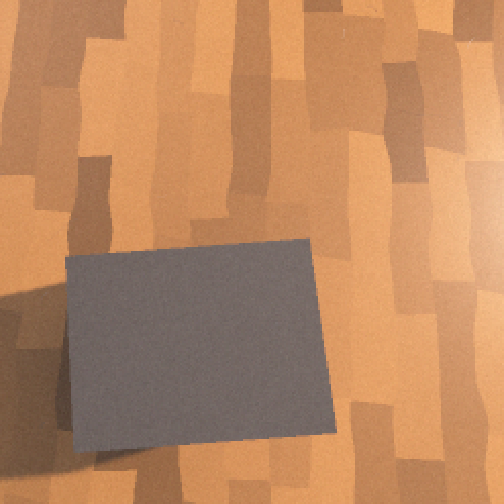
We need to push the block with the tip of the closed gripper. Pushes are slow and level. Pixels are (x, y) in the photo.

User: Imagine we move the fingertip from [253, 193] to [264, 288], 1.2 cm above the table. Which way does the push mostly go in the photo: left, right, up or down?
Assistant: down

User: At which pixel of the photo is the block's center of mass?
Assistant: [189, 340]

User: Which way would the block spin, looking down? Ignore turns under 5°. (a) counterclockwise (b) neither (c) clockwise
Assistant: c
